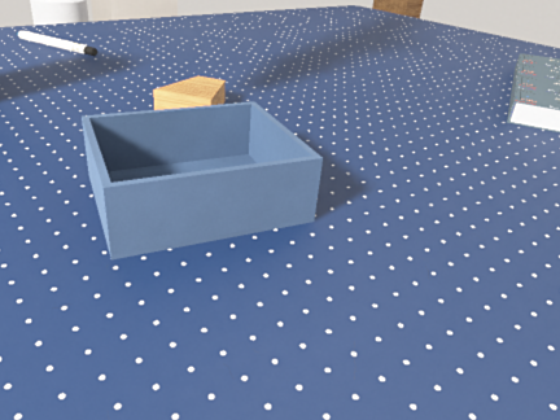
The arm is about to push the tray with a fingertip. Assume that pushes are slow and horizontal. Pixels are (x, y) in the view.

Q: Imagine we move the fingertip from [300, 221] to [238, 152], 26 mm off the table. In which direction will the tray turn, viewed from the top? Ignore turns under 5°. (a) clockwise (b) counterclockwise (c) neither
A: b
